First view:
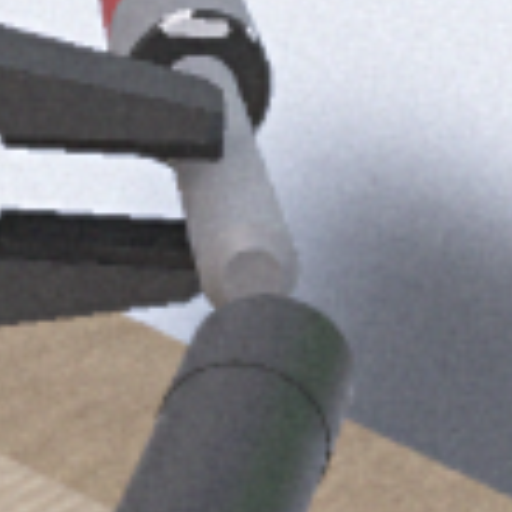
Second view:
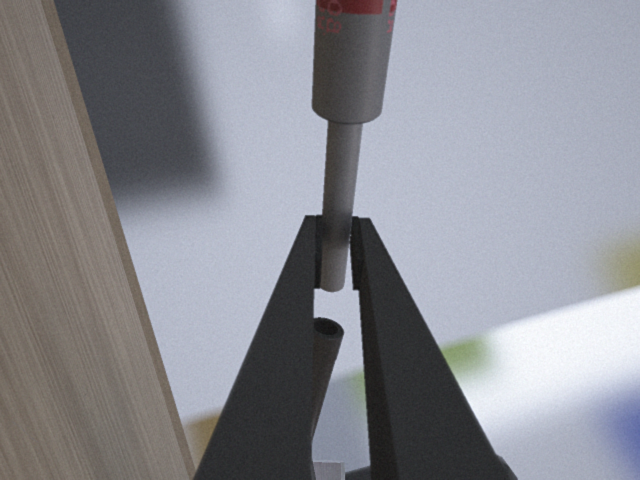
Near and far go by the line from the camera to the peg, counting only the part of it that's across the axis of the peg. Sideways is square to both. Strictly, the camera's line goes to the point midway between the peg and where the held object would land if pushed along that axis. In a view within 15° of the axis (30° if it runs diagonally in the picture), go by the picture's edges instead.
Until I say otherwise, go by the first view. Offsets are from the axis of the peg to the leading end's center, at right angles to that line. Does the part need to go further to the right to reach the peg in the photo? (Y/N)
Y
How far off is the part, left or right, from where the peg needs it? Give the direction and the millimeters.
1 mm left
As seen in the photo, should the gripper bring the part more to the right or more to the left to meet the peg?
It should bring it more to the right.
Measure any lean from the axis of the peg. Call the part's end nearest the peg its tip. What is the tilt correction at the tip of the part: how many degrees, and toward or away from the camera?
2.6° away from the camera
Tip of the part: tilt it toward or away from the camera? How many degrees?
Away, 2.6°
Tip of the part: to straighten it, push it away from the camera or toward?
Away
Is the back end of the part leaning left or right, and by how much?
Left, 19.5°
